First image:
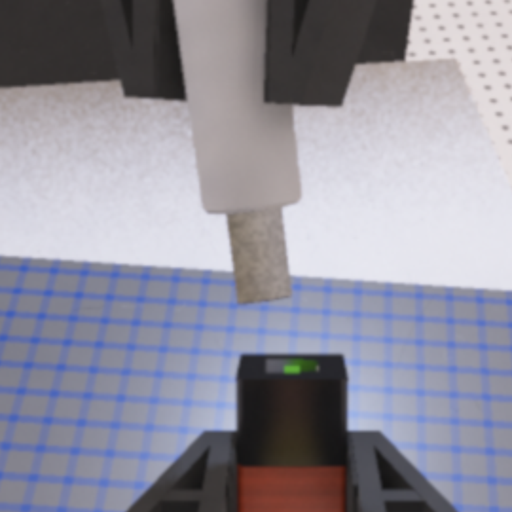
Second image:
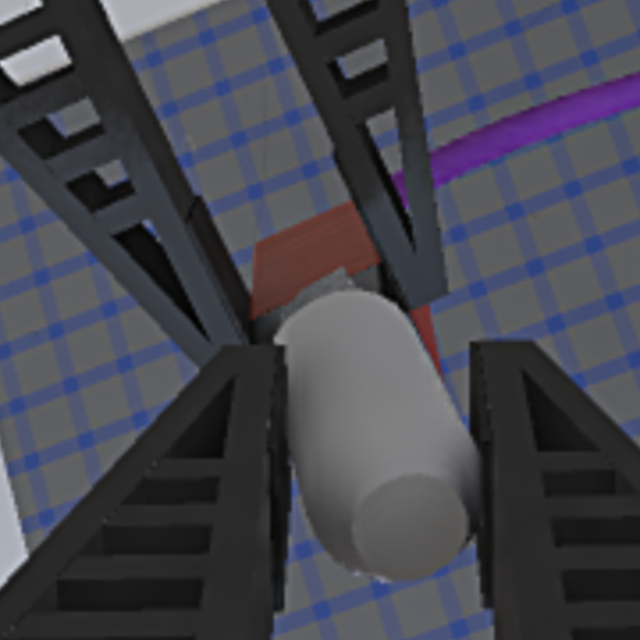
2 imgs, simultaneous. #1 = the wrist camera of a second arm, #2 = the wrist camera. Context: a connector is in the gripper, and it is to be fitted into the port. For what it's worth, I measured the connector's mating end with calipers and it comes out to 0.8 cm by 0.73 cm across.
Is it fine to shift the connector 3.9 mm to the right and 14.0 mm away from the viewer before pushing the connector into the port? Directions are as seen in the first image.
No. Tilt the connector's rear end 7 degrees to the right, pivoting on its leading end. Roll it 4 degrees clockwise, as seen from its rear end. Then make that move, and push it straight in.
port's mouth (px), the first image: (292, 365)
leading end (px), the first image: (264, 296)
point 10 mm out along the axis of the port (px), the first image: (292, 299)
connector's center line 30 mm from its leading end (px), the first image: (235, 64)
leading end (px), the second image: (329, 320)
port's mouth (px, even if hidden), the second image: (351, 407)
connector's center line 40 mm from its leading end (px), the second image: (392, 481)
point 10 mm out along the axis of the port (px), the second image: (355, 448)
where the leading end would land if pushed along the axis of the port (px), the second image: (326, 273)
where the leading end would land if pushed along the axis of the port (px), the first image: (264, 389)

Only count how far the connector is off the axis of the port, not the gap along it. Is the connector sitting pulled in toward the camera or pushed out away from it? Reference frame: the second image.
Pulled in toward the camera, 14.5 mm.
